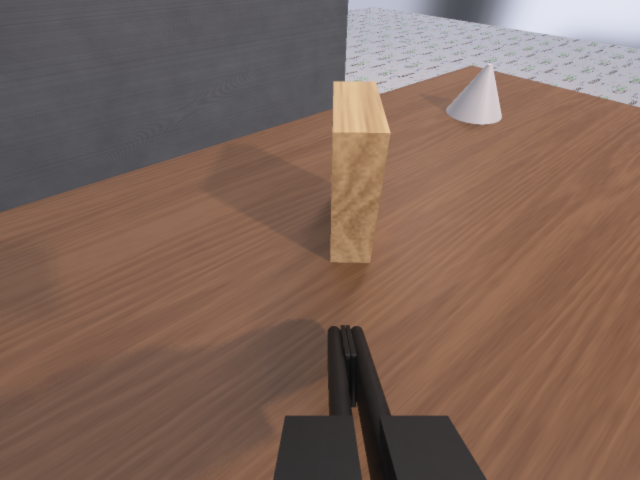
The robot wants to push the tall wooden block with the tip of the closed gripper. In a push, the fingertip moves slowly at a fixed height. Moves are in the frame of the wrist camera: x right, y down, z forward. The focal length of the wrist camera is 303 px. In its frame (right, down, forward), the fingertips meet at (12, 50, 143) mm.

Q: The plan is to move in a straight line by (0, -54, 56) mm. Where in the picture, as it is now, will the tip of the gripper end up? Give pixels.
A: (338, 233)

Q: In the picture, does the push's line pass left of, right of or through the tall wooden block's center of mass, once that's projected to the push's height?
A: Left of it

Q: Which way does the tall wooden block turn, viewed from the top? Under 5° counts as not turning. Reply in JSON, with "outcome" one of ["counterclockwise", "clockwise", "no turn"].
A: {"outcome": "clockwise"}

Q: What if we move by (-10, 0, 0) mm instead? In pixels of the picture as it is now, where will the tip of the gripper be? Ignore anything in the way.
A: (324, 346)

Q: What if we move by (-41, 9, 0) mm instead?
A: (258, 365)

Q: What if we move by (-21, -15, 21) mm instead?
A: (303, 305)

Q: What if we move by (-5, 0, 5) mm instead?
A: (333, 342)
